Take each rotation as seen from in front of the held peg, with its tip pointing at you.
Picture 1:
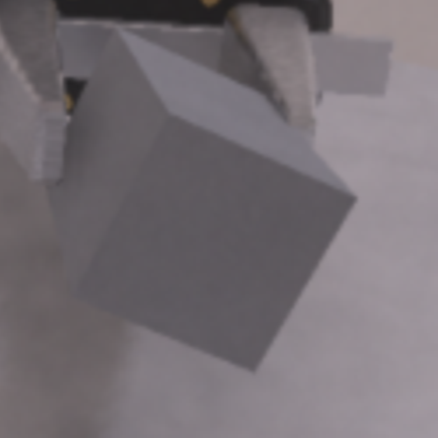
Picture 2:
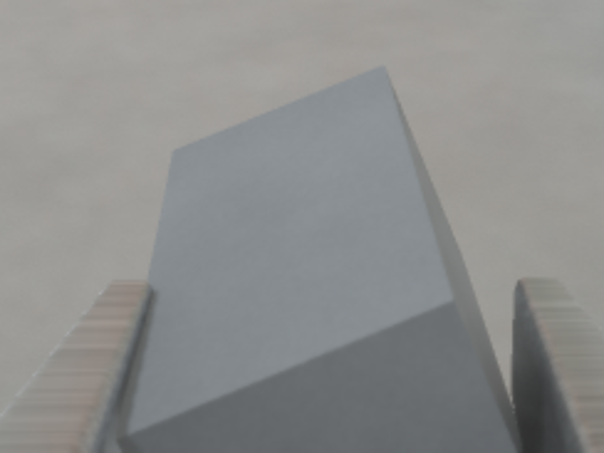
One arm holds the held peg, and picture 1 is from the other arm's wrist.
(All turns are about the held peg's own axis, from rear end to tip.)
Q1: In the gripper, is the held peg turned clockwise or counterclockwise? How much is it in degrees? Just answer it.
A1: 22° clockwise
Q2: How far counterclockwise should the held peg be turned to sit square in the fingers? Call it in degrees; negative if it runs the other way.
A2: 22
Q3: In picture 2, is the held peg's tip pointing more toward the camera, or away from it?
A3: away
